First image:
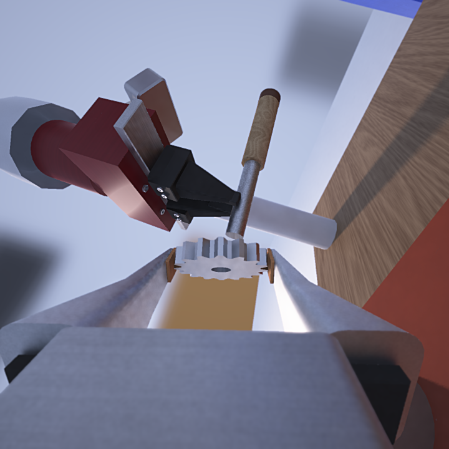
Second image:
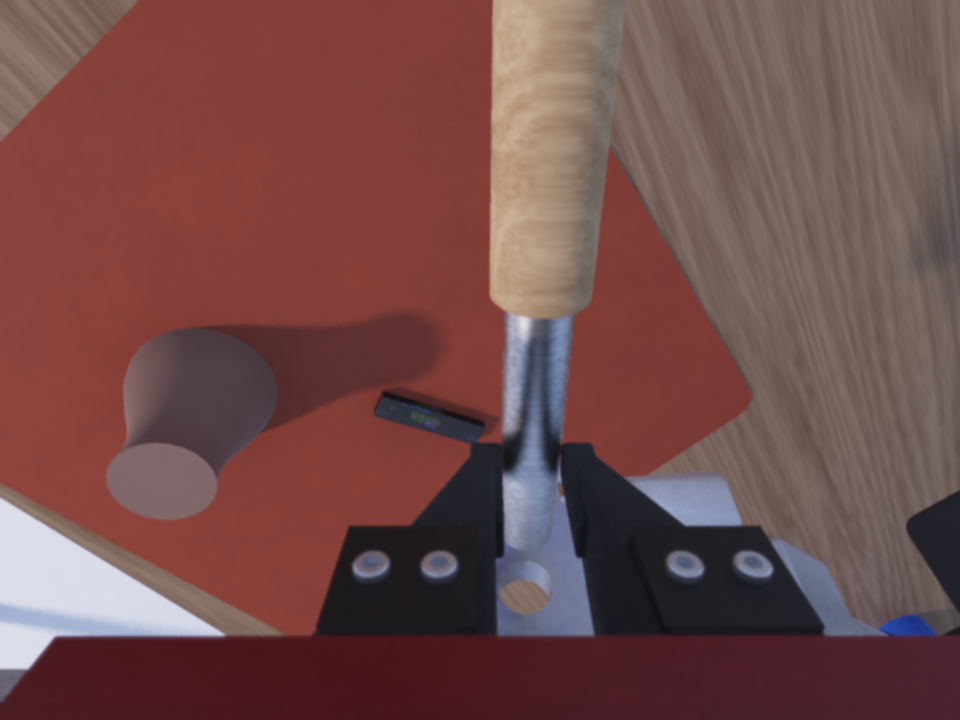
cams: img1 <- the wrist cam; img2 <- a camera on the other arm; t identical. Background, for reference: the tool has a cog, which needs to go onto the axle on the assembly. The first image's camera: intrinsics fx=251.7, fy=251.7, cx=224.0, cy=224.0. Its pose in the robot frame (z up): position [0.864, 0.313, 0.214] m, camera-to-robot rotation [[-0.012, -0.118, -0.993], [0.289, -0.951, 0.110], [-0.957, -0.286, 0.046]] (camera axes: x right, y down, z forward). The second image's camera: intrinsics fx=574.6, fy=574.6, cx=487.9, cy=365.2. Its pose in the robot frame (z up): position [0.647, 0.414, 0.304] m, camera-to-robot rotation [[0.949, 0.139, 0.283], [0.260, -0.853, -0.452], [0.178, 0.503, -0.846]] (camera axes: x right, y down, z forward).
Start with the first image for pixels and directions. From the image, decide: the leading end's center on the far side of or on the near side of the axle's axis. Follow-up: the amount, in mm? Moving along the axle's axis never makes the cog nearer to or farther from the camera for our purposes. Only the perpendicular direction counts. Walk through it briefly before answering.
The first image: leading end at (221, 253), axle at (234, 236)
The second image: leading end at (525, 586), axle at (525, 528)
Let g be the gap along the axis, d the offset away from the first image's camera, and s the offset to the right in the first image
s ≈ -5.1 mm
In the first image it looks 13.2 mm out along the axis: 0.94 g + 0.34 d + 0.01 s = 13.2
In the second image it looks 0.7 mm across the axis (right is positive): -0.96 d - 0.28 s = 0.7
Solving: g = 13.8 mm, d = 0.8 mm
So: Far side, 0.8 mm
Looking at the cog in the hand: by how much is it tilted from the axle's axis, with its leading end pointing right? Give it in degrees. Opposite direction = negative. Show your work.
Leading end at (221, 253)
10 mm back along its center line: (221, 268)
If it were straight, that would be at (217, 268)
The difference has a component of 3.6 px right
At about 1.59 px/mm, that's 3.6 / 1.59 = 2.3 mm
Its back end leans asin(2.3 / 10) = 13° that way, so its leading end points left
So: -13
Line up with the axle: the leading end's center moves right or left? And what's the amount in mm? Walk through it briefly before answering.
Leading end at (221, 253), axle at (234, 236)
Gap along the axis ≈ 13.7 mm
Pushed straight on, it lands at (226, 234)
Its miss has a component of 7.7 px left
Scale that way ≈ 1.5 px/mm
Offset = 7.7 / 1.5 = 5.1 mm
So: Right, 5.1 mm
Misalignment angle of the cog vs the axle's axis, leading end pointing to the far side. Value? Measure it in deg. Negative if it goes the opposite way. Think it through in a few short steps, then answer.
If it were straight, the cog would be seen about 75° from end-on
It's seen about 72° from end-on
Its back end leans 75 - 72 = 3° to the near side, so its leading end points to the far side
So: 3
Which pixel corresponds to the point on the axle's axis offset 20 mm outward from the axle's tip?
(226, 264)
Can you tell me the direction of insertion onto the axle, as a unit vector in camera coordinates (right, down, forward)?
[0.25, -0.90, 0.37]
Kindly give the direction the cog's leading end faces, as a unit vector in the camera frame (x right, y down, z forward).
[0.02, -0.91, 0.42]
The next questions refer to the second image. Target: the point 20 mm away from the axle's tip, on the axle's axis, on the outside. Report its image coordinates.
(522, 584)
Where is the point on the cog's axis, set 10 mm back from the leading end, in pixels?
(523, 603)
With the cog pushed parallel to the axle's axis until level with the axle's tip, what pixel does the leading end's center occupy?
(527, 546)
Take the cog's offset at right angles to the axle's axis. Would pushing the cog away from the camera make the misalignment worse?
No
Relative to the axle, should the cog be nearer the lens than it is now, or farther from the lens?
Farther
